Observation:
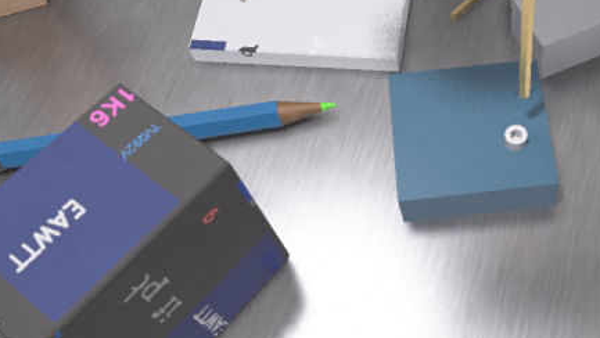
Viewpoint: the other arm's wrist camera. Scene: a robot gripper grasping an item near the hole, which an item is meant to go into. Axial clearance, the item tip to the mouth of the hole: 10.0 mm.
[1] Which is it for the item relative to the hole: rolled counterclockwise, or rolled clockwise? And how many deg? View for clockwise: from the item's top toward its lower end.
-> Can't tell exactly from this view: somewhere between 27° clockwise and 8° counterclockwise. I'd look again from closer, or from another side.

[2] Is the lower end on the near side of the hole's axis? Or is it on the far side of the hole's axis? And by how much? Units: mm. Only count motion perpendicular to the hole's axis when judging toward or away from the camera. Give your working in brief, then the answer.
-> Lower end at (523,94), hole at (516,134)
Gap along the axis ≈ 10.0 mm
Pushed straight in, it lands at (523,114)
Its miss has a component of 20.4 px to the far side
Scale that way ≈ 2.88 px/mm
Offset = 20.4 / 2.88 = 7.1 mm
Final answer: far side, 7.1 mm

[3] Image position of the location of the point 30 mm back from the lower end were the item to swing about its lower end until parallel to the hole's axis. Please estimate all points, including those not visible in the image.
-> (526,23)

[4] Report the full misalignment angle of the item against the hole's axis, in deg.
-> 0°
